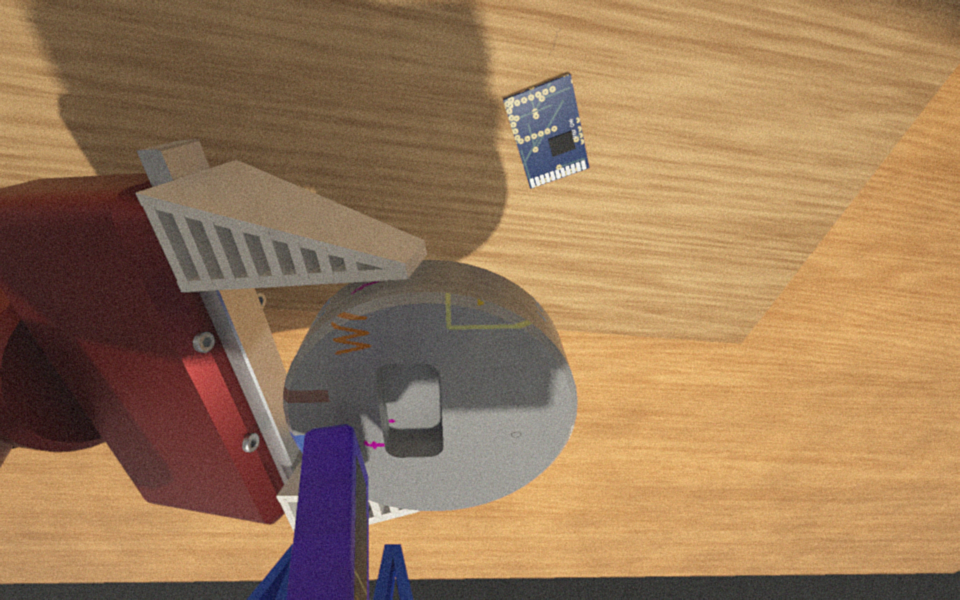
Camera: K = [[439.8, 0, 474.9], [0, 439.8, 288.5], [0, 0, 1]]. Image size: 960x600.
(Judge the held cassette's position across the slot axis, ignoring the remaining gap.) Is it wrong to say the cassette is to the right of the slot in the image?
Yes
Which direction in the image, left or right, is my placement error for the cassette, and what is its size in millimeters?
Left, 13 mm
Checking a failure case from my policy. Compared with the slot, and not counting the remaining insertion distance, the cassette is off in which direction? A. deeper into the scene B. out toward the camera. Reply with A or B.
A
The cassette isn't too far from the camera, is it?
Yes, it is.
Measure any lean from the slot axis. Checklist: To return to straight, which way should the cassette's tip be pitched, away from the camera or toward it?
The tip should be pitched 10.7° away from the camera.
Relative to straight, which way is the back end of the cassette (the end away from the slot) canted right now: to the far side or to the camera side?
Far side
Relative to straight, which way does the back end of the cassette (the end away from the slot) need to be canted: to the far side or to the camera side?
Camera side
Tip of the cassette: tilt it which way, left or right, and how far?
11.7° to the right
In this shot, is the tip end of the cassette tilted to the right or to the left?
It's tilted to the left.
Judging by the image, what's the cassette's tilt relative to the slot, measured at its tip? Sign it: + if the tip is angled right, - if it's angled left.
-11.7°
